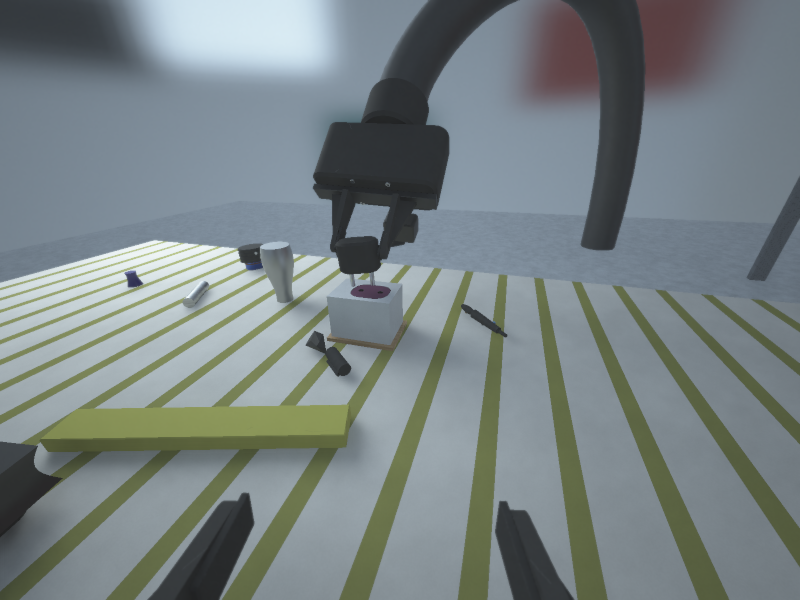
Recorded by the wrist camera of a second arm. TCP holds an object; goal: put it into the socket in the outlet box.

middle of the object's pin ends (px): (363,285)
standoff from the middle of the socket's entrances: 0.0035 m
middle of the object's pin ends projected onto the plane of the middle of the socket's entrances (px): (363,289)
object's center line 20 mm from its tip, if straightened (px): (361,265)
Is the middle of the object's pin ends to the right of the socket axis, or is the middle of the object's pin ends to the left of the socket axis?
left
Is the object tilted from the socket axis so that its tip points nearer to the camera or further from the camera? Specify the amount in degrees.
nearer, 1°
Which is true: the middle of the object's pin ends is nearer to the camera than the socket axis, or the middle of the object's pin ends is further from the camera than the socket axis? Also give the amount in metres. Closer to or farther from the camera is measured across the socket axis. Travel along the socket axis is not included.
Unclear from this view: probably between 0.0020 m further and 0.0120 m further. A closer look or another angle would help.
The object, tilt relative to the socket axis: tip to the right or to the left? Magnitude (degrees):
right, 4°
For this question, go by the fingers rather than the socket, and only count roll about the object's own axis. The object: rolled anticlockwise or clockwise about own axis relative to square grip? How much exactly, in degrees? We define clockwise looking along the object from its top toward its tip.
anticlockwise, 13°
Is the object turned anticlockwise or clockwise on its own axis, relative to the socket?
anticlockwise
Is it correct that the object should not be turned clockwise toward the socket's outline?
No
